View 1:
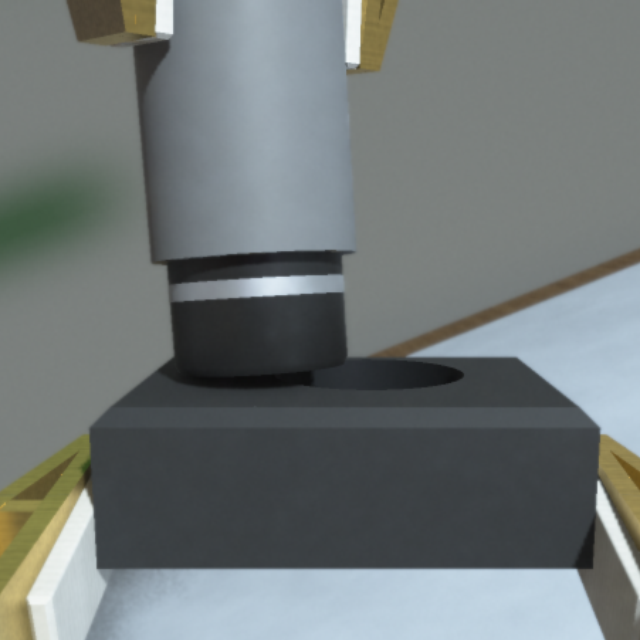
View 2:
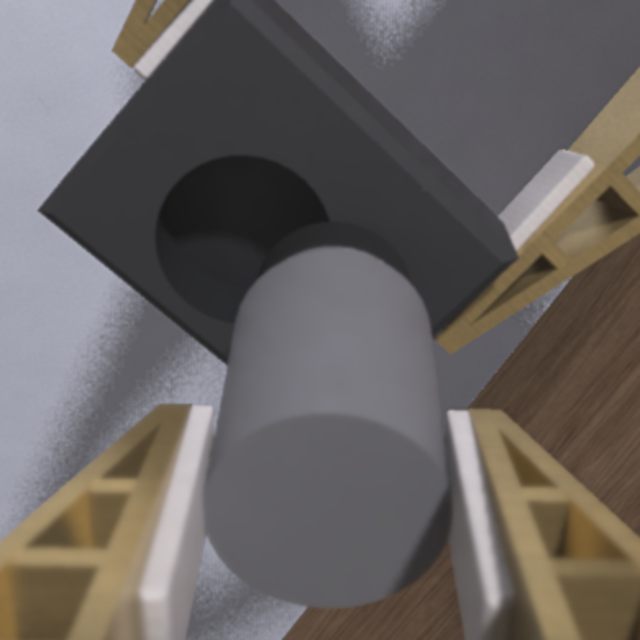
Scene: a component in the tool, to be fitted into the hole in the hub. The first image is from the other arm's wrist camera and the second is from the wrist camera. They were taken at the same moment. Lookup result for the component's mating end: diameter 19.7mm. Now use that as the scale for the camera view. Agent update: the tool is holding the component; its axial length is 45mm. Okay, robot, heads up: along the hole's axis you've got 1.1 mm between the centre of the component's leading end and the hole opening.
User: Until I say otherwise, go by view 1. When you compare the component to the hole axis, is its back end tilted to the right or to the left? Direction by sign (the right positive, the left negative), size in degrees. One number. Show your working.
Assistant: Tip at (262, 368)
30 mm back along its center line: (243, 99)
If it were straight, that would be at (257, 95)
The difference has a component of 15.6 px to the left
At about 9.13 px/mm, that's 15.6 / 9.13 = 1.7 mm
Its back end leans asin(1.7 / 30) = 3° that way, so its tip points to the right
So: -3
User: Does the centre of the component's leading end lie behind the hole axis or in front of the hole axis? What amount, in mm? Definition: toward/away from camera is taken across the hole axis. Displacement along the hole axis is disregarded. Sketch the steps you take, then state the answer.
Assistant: View 1: tip at (262, 368), hole at (368, 373)
View 2: tip at (333, 289), hole at (243, 243)
Let g be the gap along the axis, d the offset away from view 1's camera, and s the offset to the right in view 1
s ≈ -12.4 mm
In view 1 it looks 0.5 mm out along the axis: 0.99 g + 0.16 d + 0.01 s = 0.5
In view 2 it looks 3.2 mm out along the axis: 0.34 g + 0.83 d - 0.43 s = 3.2
Solving: g = 1.1 mm, d = -3.0 mm
So: 3.0 mm in front
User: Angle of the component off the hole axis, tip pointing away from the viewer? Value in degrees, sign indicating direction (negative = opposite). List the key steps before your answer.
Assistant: Tip at (262, 368)
30 mm back along its center line: (243, 99)
If it were straight, that would be at (257, 95)
The difference has a component of 3.3 px away from the viewer
At about 1.34 px/mm, that's 3.3 / 1.34 = 2.5 mm
Its back end leans asin(2.5 / 30) = 5° that way, so its tip points toward the viewer
So: -5
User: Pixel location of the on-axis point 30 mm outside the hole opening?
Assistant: (370, 109)
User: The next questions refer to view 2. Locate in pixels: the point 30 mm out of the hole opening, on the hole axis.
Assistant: (221, 341)
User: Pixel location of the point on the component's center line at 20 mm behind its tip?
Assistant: (331, 372)
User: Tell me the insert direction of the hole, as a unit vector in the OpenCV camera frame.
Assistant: [0.02, -0.46, 0.89]
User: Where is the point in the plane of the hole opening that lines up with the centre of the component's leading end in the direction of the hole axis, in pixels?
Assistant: (333, 286)
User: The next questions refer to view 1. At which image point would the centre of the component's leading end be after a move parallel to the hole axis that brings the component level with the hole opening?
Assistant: (262, 378)
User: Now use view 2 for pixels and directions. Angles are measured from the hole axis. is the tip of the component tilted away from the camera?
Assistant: no
